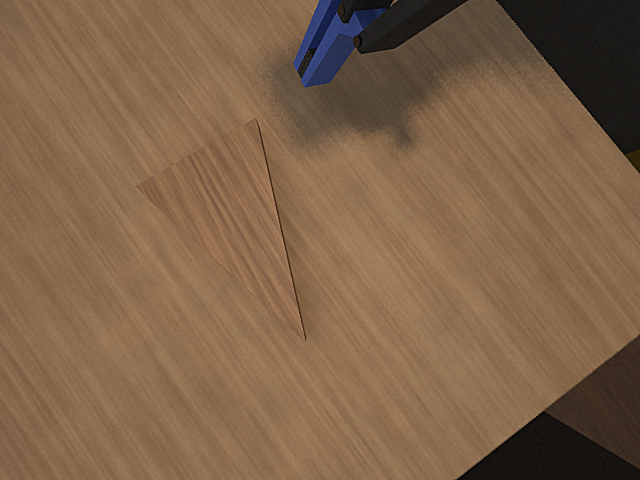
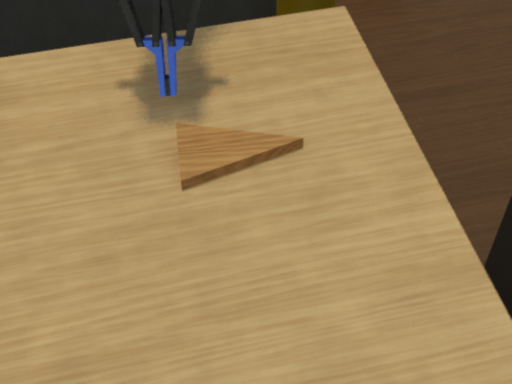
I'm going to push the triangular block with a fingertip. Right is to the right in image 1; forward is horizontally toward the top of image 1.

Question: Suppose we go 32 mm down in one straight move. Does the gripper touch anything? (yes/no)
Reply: yes
